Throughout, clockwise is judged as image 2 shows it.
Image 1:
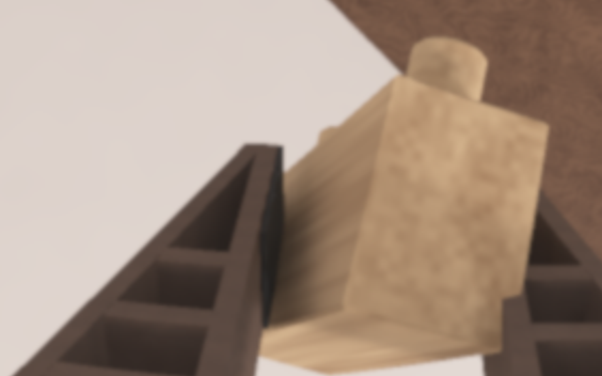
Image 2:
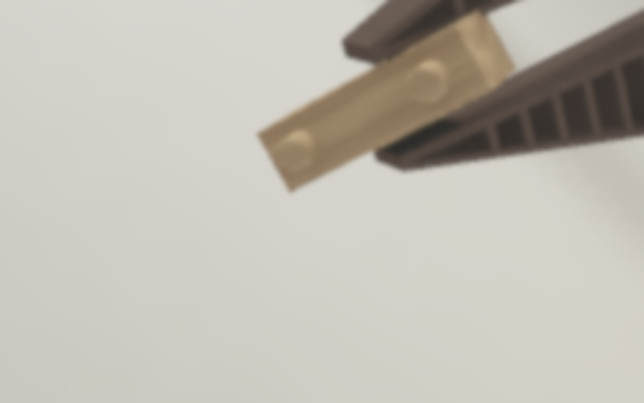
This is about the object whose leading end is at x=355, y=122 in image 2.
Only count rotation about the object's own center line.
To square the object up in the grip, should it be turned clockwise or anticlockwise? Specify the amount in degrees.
19 degrees clockwise

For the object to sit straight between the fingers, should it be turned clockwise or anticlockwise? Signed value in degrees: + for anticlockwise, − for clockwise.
-19
